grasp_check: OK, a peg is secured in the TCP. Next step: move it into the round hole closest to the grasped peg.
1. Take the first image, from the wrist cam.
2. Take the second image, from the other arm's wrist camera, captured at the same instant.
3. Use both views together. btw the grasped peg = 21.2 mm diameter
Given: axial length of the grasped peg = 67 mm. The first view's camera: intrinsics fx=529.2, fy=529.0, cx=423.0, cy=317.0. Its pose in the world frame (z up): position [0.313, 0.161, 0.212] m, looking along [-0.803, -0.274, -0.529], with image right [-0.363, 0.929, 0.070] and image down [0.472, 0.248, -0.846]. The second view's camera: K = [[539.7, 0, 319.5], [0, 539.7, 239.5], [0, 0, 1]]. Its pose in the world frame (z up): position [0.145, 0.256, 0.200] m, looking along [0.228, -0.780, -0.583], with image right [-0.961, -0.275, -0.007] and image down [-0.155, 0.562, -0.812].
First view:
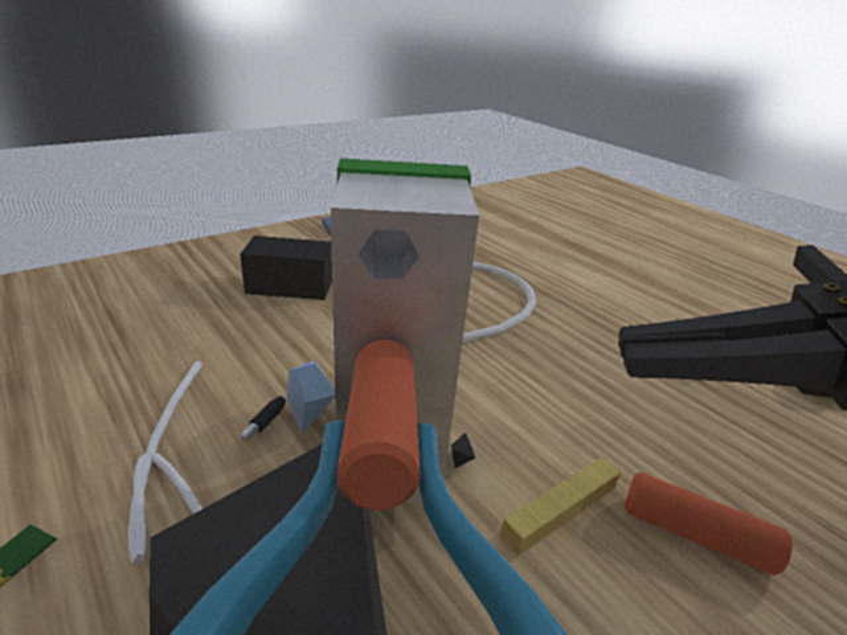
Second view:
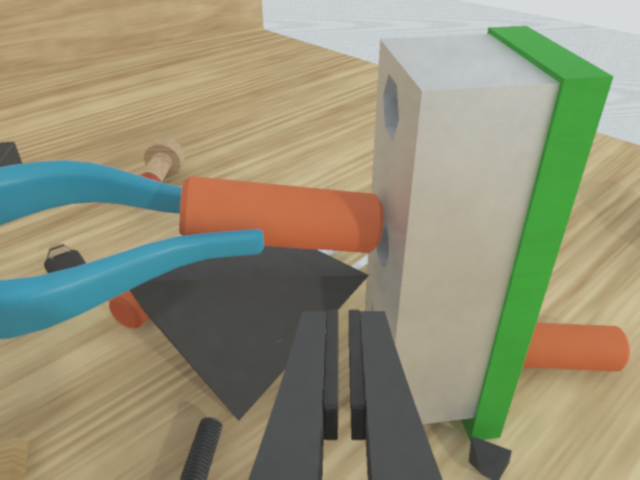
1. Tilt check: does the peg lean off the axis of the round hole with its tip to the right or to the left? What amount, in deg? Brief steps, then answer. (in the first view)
Tip at [384, 363]
50 mm back along its center line: [380, 443]
If it were straight, that would be at [381, 468]
The difference has a component of 1.7 px to the left
At about 3.52 px/mm, that's 1.7 / 3.52 = 0.5 mm
Its back end leans asin(0.5 / 50) = 1° that way, so its tip points to the right
Final answer: 1° right
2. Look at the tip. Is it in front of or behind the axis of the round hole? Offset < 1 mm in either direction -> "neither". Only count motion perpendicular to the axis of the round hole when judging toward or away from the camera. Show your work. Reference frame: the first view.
The first view: tip at [384, 363], round hole at [384, 372]
The second view: tip at [376, 223], round hole at [381, 236]
Let g be the gap along the axis, d the offset away from the first view's camera, and s the offset to the right in the first view
s ≈ 0.1 mm
In the first view it looks -3.2 mm out along the axis: 0.62 g + 0.79 d = -3.2
In the second view it looks 1.4 mm out along the axis: 0.98 g + 0.13 d - 0.18 s = 1.4
Solving: g = 2.2 mm, d = -5.8 mm
Final answer: In front
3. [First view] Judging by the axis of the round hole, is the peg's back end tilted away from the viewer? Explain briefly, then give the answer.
Tip at [384, 363]
50 mm back along its center line: [380, 443]
If it were straight, that would be at [381, 468]
The difference has a component of 23.1 px toward the viewer
At about 2.48 px/mm, that's 23.1 / 2.48 = 9.3 mm
Its back end leans asin(9.3 / 50) = 11° that way, so its tip points away from the viewer
Final answer: No
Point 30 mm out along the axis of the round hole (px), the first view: [382, 428]
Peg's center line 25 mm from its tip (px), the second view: [306, 218]
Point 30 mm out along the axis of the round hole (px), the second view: [298, 243]
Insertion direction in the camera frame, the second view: [0.99, -0.08, 0.11]
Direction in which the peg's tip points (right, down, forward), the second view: [0.98, 0.07, 0.20]
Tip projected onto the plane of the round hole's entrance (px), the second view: [382, 223]
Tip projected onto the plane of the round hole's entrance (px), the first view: [385, 360]
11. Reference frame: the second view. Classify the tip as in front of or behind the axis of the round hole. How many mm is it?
3.4 mm in front
